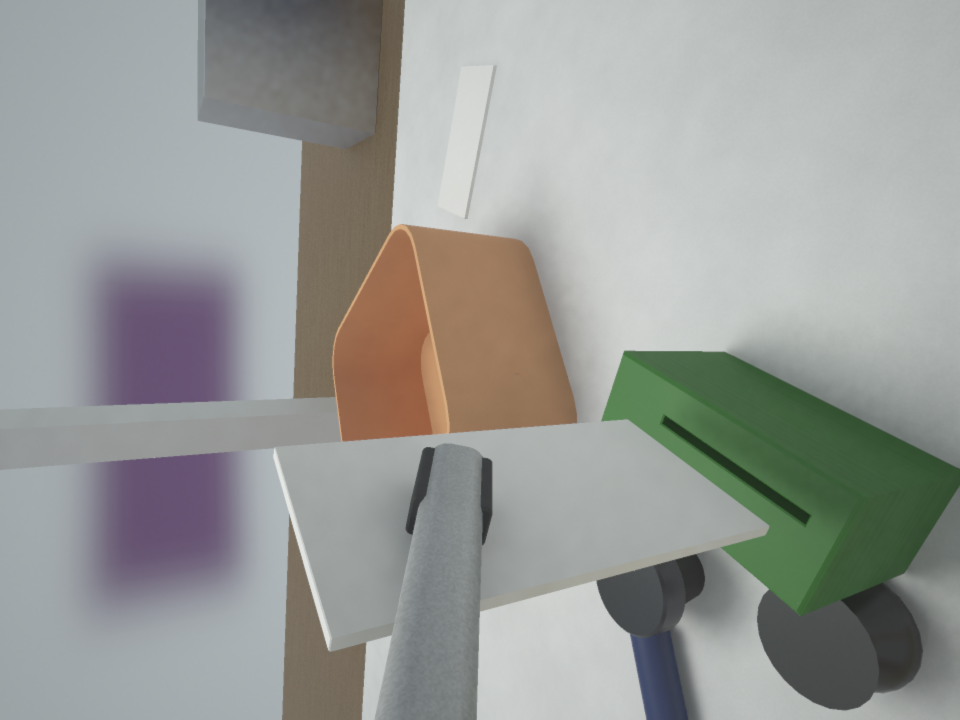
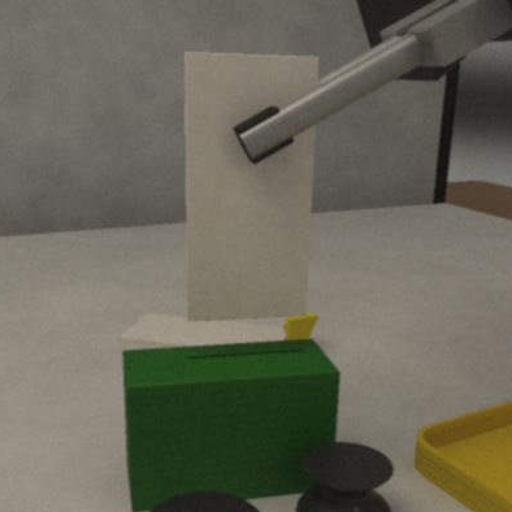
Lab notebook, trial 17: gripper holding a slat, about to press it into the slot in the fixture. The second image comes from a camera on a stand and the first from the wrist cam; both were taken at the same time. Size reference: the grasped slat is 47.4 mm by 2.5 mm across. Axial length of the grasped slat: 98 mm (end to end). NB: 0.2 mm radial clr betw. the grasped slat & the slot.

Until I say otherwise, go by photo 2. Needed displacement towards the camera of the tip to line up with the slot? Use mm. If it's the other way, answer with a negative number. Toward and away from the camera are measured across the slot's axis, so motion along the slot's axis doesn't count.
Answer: 0
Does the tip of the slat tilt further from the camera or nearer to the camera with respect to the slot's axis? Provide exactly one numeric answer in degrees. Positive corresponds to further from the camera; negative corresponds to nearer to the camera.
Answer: 0
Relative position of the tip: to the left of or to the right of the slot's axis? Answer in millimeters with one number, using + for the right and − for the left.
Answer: 0
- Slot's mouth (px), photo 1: [725, 463]
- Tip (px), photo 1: [688, 469]
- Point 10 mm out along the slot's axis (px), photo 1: [701, 467]
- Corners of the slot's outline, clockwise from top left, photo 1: [664, 415], [809, 515], [804, 525], [661, 423]
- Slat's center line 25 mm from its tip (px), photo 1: [616, 480]
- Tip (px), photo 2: [247, 317]
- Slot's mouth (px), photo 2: [246, 353]
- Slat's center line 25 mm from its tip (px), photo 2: [248, 256]
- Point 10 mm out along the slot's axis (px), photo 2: [247, 329]
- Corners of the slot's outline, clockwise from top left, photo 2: [186, 355], [302, 348], [304, 350], [187, 358]
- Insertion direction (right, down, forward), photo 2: [-0.03, 0.95, 0.32]
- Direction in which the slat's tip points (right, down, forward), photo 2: [-0.03, 0.95, 0.33]
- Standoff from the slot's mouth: 15 mm
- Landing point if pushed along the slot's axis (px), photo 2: [247, 353]
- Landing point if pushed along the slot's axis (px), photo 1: [725, 463]
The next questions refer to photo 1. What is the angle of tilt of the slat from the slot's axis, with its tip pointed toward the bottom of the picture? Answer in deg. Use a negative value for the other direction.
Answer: 0
